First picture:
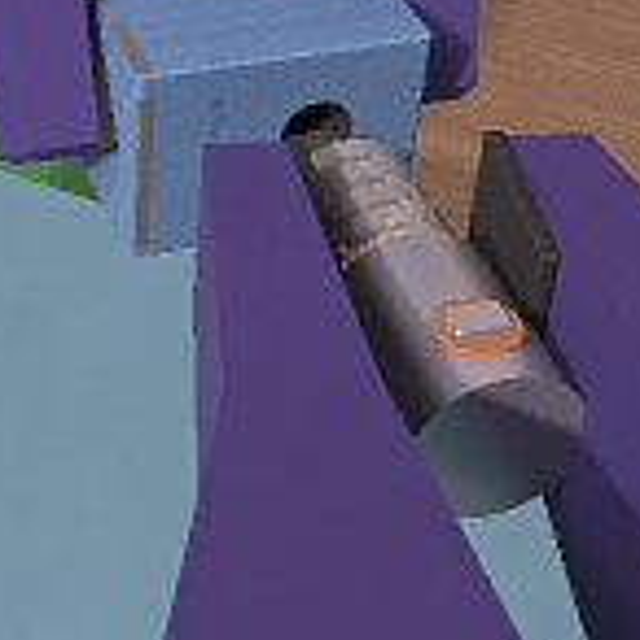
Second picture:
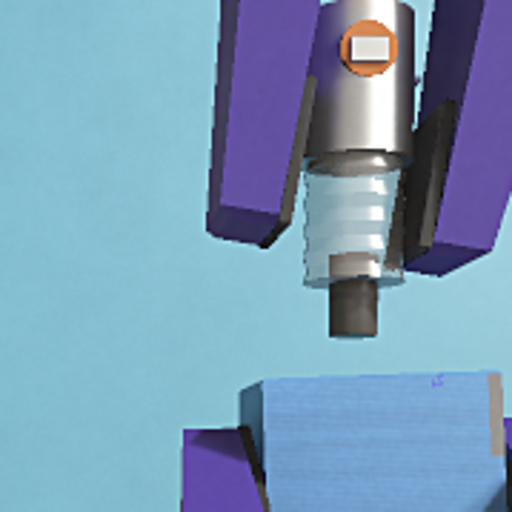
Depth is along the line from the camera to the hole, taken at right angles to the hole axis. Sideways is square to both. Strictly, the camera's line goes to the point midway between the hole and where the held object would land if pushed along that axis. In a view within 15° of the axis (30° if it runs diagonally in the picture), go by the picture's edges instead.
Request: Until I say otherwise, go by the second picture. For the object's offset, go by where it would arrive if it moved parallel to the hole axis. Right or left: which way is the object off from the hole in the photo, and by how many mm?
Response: Right, 2 mm

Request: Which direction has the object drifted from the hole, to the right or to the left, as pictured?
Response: It has drifted to the right.

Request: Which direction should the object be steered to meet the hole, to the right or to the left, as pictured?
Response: It should be steered to the left.

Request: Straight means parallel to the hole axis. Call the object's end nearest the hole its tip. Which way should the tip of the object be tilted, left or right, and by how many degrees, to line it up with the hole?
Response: Right, 2.5 degrees

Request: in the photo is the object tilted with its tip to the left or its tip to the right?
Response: left

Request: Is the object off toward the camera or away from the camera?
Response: toward the camera
